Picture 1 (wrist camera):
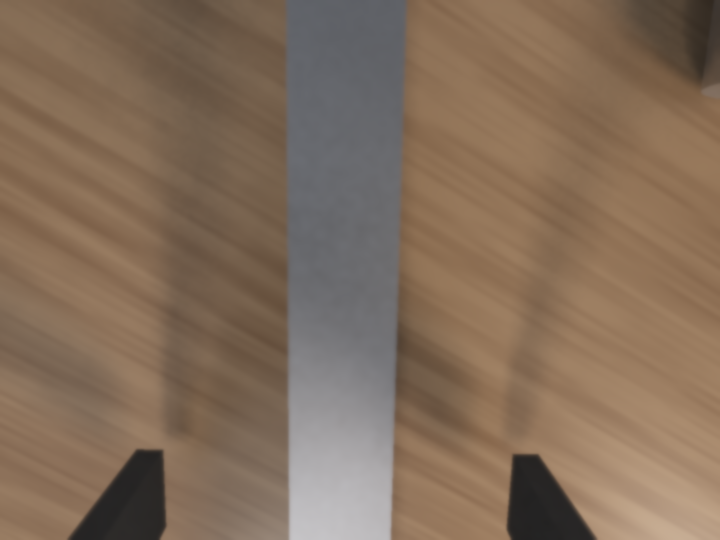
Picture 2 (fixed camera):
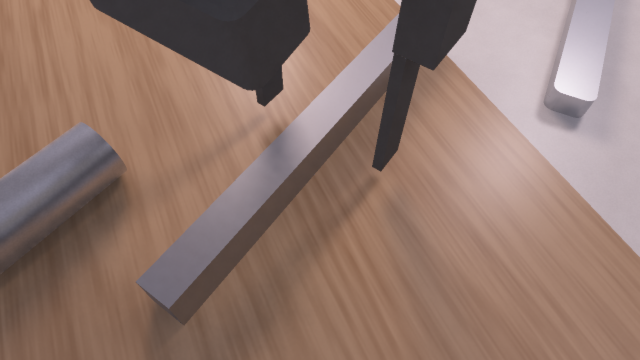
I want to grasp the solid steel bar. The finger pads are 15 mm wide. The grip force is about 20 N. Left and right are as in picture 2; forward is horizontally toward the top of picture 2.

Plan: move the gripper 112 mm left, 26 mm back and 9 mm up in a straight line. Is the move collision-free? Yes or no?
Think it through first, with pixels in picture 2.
Path of the gripper's tip: (324, 125) to (66, 155)
Height above the table: 11 mm to 20 mm
After 36 mm, a finger hits the solid steel bar at (294, 168).
Answer: No
